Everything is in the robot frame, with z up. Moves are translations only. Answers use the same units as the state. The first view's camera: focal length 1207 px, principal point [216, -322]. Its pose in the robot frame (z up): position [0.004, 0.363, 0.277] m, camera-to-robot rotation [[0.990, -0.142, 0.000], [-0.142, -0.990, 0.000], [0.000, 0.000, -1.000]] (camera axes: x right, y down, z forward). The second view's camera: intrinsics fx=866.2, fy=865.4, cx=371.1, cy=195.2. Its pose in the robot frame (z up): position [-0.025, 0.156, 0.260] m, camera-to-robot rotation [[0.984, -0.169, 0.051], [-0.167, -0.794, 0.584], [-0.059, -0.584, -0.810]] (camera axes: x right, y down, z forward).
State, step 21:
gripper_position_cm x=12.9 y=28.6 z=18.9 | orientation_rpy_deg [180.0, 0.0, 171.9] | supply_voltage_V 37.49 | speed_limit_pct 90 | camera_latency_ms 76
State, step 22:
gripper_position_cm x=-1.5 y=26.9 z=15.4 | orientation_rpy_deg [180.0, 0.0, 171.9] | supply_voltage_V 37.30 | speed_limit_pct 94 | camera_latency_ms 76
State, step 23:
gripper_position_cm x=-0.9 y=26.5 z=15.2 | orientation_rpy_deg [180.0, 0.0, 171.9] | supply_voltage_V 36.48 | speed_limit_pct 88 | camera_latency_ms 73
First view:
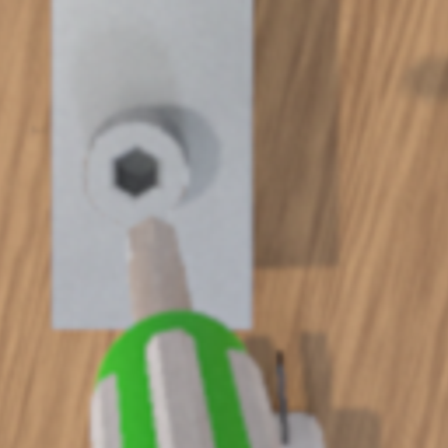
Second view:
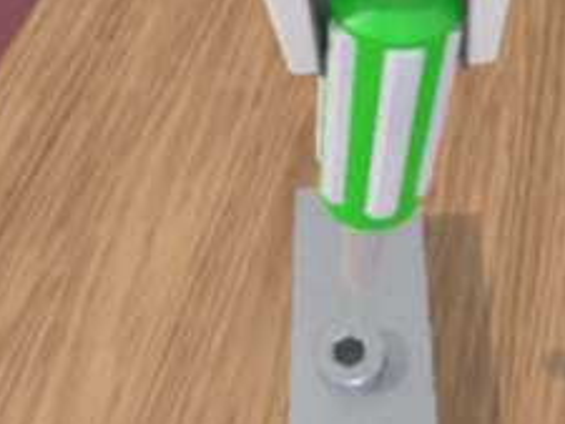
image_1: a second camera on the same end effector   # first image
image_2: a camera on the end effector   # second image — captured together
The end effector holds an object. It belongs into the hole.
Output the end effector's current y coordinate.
26.5

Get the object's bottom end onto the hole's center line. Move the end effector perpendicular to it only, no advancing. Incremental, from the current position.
x=-0.5 y=-0.2 z=0.0

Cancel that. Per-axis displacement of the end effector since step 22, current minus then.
x=0.6 y=-0.4 z=-0.2
